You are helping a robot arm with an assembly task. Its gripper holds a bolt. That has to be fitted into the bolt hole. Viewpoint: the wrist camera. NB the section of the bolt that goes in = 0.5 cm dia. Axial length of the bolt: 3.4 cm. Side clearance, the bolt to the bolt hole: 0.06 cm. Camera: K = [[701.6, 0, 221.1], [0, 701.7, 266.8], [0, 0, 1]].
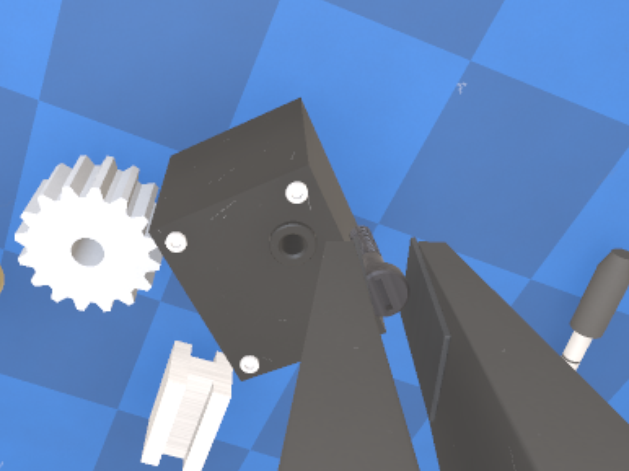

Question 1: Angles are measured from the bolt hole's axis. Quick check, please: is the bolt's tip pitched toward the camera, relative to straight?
No
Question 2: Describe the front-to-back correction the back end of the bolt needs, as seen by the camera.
Leaning away from the camera
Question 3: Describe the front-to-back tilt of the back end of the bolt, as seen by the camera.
Leaning toward the camera
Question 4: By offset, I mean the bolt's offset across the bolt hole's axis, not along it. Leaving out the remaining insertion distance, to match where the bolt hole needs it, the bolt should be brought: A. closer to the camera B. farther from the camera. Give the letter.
B
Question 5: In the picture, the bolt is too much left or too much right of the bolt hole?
Too much right
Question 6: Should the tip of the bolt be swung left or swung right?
It should be swung right.
